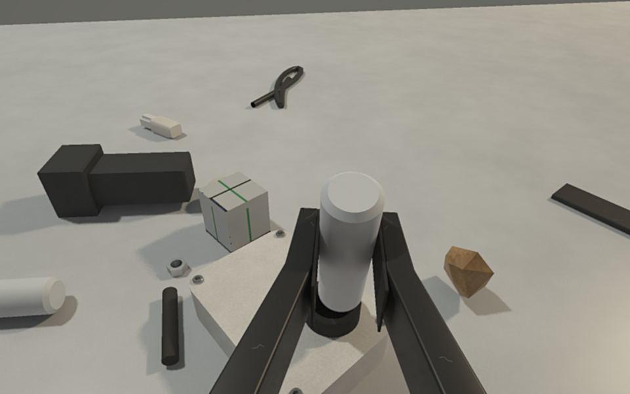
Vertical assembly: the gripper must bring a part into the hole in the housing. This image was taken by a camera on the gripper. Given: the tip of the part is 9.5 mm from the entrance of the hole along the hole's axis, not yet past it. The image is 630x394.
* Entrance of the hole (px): [332, 299]
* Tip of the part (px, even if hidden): [340, 292]
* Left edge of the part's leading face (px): [323, 290]
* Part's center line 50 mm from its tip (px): [349, 223]
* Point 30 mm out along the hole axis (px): [335, 249]
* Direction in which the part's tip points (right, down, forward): [0.00, 0.61, 0.79]
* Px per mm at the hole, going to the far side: 1.9
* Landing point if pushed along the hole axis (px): [339, 306]
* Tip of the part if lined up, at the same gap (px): [333, 285]

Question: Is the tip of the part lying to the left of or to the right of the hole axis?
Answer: Right

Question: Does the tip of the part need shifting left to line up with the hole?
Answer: Yes

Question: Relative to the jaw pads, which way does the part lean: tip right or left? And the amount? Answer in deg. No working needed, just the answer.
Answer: 0 degrees

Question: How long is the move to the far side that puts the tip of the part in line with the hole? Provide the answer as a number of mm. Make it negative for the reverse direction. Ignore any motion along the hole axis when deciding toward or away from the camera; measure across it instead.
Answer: 3

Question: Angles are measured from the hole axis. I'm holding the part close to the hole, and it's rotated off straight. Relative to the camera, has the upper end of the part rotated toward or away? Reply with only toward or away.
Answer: toward
